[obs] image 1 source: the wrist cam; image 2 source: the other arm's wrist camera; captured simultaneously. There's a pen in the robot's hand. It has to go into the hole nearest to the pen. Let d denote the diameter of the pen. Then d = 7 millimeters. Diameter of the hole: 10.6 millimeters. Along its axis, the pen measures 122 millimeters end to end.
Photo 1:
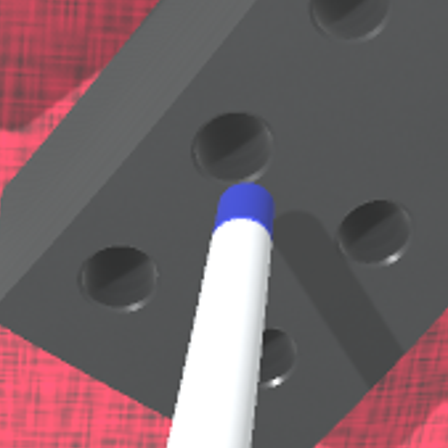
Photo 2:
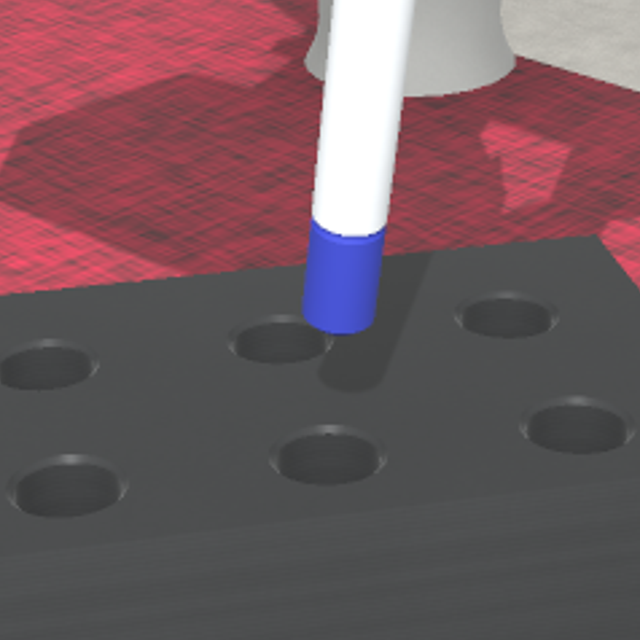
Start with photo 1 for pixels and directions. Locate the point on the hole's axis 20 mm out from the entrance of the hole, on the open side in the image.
(254, 213)

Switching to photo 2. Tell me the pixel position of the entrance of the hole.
(328, 454)

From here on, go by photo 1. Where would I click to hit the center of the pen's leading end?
(246, 204)

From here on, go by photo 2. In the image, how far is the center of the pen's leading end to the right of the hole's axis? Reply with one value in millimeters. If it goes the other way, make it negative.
+1.1

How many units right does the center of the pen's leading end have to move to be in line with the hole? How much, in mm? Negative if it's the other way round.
-1.1

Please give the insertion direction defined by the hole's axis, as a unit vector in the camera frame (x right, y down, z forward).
[0.01, 0.87, 0.49]

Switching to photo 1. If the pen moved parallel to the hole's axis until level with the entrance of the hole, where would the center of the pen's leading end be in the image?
(232, 158)

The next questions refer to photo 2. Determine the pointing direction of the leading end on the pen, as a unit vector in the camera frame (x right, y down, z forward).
[-0.10, 0.77, 0.62]

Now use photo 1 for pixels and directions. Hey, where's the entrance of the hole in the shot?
(234, 149)

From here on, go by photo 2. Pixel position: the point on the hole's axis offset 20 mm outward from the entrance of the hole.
(324, 272)

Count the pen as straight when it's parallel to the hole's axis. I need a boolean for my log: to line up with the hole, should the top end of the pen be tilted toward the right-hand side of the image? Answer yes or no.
no

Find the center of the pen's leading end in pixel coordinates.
(337, 320)

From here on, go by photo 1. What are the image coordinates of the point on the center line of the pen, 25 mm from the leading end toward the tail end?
(233, 294)

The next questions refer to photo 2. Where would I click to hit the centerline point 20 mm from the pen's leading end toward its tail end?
(358, 142)

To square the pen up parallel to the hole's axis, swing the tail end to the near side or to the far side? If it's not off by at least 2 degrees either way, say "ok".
Far side

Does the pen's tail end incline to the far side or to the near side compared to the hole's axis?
Near side

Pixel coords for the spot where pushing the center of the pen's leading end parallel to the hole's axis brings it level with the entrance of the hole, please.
(339, 448)

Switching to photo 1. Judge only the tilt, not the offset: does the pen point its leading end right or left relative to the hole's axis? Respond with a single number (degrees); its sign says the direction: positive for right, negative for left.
+10

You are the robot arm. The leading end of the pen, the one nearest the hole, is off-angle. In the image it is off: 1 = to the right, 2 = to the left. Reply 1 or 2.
1

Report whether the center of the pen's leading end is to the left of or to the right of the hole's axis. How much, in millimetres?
0.6 mm left
